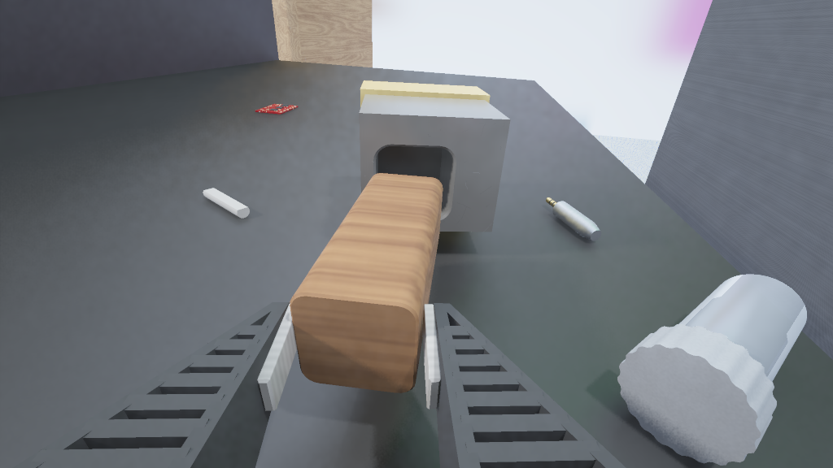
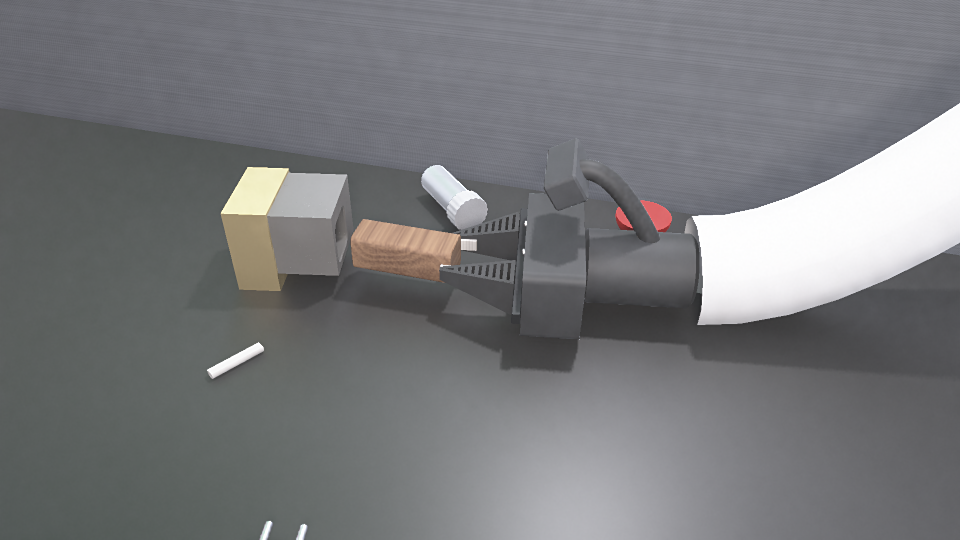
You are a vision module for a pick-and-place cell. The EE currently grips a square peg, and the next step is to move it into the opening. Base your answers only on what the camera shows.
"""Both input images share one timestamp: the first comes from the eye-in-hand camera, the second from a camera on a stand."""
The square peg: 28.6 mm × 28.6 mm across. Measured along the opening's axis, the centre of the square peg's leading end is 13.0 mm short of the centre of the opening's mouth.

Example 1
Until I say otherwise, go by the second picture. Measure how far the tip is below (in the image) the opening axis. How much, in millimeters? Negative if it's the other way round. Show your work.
Tip at (358,242), opening at (341,233)
Gap along the axis ≈ 13.0 mm
Pushed straight in, it lands at (341,242)
Its miss has a component of 8.4 px down in the image
Scale that way ≈ 1.33 px/mm
Offset = 8.4 / 1.33 = 6.3 mm
=> 6.3

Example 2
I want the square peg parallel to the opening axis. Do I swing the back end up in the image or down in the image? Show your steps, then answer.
Tip at (358,242)
50 mm back along its center line: (422,253)
If it were straight, that would be at (424,245)
The difference has a component of 8.4 px down in the image
At about 1.35 px/mm, that's 8.4 / 1.35 = 6.2 mm
Its back end leans asin(6.2 / 50) = 7° that way, so its tip points up in the image
=> Up

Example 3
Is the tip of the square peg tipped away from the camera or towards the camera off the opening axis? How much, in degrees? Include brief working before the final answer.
If it were straight, the square peg would be seen about 79° from end-on
It's seen about 70° from end-on
Its back end leans 79 - 70 = 9° towards the camera, so its tip points away from the camera
=> 9° away

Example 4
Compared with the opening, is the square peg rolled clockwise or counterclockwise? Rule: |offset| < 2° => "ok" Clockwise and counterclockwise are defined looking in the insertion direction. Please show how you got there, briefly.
Across its tip, its midline runs from (356,227) to (360,257)
Matched to the opening, that would run from (357,227) to (359,257)
So it's rolled about 1° counterclockwise
=> ok

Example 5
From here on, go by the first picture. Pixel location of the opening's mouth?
(414,185)

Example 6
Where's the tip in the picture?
(405,208)

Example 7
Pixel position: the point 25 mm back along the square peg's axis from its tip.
(394,238)

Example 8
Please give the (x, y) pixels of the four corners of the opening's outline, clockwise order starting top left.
(375,146), (455,149), (448,219), (376,218)

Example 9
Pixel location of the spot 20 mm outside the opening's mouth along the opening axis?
(417,204)

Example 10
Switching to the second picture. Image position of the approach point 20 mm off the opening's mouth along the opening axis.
(368,234)

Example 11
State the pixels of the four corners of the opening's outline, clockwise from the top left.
(343,203), (347,238), (339,264), (334,228)

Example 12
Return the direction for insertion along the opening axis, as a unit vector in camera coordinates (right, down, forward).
[-1.00, -0.04, 0.03]

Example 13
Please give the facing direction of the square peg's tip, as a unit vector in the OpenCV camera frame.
[-0.97, -0.17, 0.18]

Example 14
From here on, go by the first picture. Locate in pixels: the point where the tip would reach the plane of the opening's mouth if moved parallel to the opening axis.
(404,195)
